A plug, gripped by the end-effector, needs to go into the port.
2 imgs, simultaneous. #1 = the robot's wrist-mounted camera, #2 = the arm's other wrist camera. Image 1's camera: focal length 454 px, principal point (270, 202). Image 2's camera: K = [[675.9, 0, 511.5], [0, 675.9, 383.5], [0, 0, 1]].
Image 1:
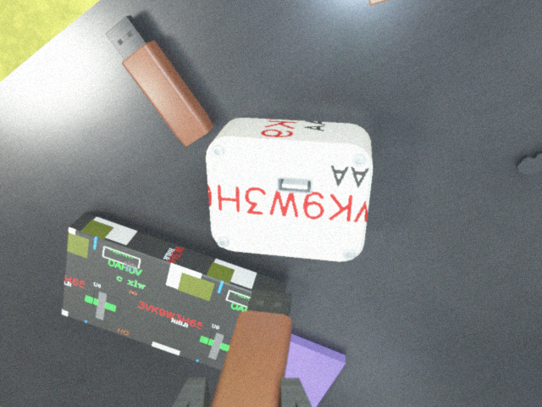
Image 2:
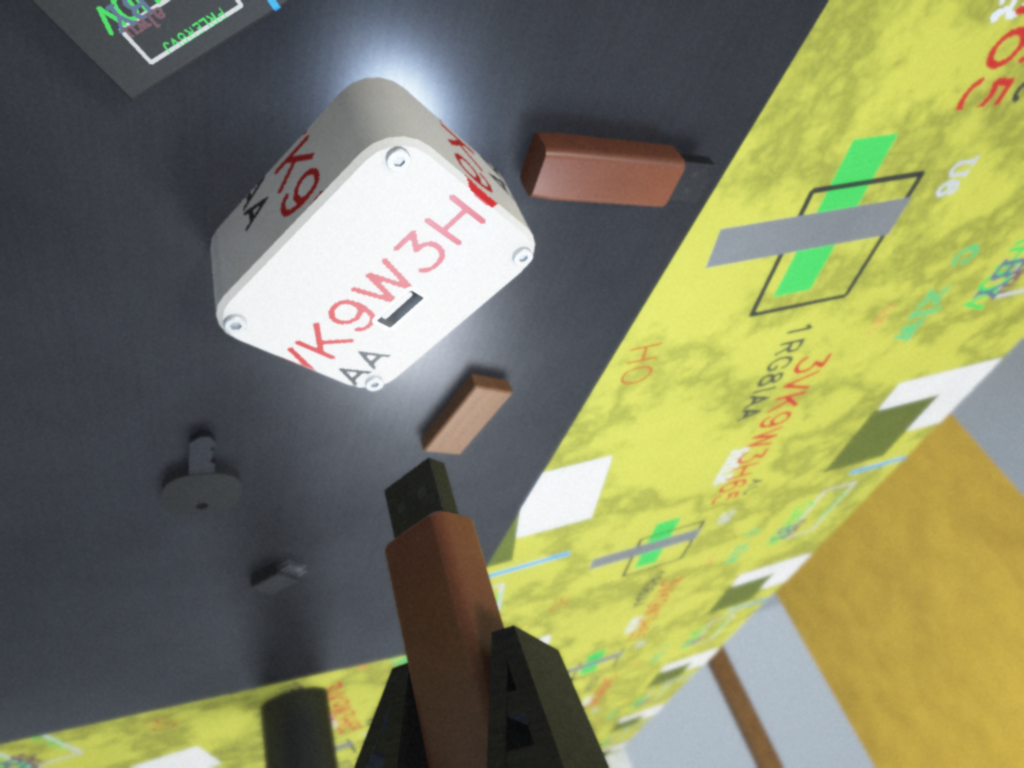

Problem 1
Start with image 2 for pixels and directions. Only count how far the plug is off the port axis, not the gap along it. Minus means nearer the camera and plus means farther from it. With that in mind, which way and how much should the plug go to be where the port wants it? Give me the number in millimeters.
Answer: +9.9 mm

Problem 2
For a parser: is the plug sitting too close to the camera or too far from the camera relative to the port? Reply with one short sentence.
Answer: It is too close to the camera.

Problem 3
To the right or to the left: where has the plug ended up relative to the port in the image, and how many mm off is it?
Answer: To the left, 7.0 mm

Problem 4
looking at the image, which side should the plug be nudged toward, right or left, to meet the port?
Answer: right

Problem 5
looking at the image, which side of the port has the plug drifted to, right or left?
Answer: left
